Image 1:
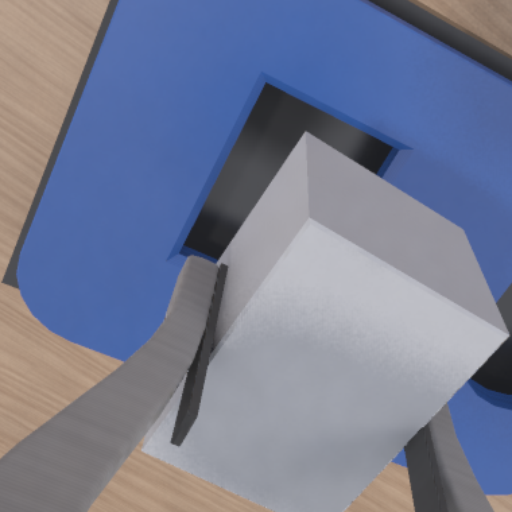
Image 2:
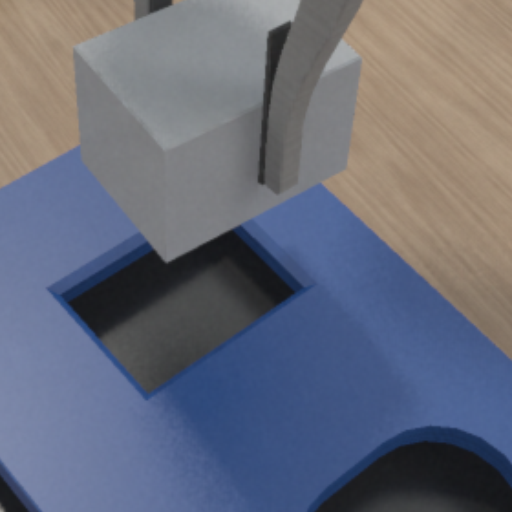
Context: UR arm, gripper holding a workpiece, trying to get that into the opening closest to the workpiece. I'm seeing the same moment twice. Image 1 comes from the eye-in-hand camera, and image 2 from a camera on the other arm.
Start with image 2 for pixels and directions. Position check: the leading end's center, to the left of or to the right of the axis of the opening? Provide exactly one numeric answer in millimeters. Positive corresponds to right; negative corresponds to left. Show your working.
Leading end at (214, 166), opening at (184, 285)
Gap along the axis ≈ 37.7 mm
Pushed straight in, it lands at (206, 275)
Its miss has a component of 22.2 px right
Scale that way ≈ 4.59 px/mm
Offset = 22.2 / 4.59 = 4.8 mm
Answer: 4.8

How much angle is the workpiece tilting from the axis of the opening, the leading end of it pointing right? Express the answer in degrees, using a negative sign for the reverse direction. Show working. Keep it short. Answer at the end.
Leading end at (214, 166)
30 mm back along its center line: (218, 56)
If it were straight, that would be at (222, 60)
The difference has a component of 4.2 px left
At about 5.53 px/mm, that's 4.2 / 5.53 = 0.8 mm
Its rear end leans asin(0.8 / 30) = 2° that way, so its leading end points right
Answer: 2

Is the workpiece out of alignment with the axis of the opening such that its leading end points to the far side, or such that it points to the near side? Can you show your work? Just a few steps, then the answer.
If it were straight, the workpiece would be seen about 40° from end-on
It's seen about 42° from end-on
Its rear end leans 42 - 40 = 2° to the far side, so its leading end points to the near side
Answer: near side

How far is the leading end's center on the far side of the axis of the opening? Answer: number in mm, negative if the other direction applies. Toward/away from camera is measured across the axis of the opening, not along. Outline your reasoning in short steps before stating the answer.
Image 2: leading end at (214, 166), opening at (184, 285)
Image 1: leading end at (312, 280), opening at (285, 207)
Let g be the gap along the axis, d the offset away from image 2's camera, and s the offset to the right in image 2
s ≈ 4.8 mm
In image 2 it looks 23.8 mm out along the axis: 0.57 g + 0.82 d - 0.01 s = 23.8
In image 1 it looks 12.4 mm out along the axis: 0.43 g - 0.86 d - 0.28 s = 12.4
Solving: g = 37.7 mm, d = 2.9 mm
Answer: 2.9

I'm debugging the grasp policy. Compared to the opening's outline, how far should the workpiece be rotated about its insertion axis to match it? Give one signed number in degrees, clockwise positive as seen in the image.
-5°

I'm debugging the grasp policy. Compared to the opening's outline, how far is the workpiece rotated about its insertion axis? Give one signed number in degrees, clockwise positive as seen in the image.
5°

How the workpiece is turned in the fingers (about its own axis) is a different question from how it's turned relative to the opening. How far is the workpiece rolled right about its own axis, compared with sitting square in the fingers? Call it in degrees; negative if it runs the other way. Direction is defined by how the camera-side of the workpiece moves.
-5
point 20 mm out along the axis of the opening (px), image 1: (288, 252)
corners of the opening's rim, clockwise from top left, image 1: (265, 85), (401, 153), (302, 310), (177, 258)
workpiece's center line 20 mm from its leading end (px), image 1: (314, 348)
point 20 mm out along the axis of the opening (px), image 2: (186, 230)
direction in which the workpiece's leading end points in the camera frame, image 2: [-0.09, 0.67, 0.74]
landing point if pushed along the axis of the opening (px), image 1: (302, 188)

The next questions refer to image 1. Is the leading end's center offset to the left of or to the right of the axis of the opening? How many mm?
right, 3.8 mm

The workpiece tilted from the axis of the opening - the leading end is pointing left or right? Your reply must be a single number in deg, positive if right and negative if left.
2

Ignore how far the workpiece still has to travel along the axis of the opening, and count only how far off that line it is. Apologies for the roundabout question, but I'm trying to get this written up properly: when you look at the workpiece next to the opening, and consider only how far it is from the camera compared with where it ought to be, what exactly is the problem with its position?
It's too close to the camera

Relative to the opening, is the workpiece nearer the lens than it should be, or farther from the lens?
Nearer
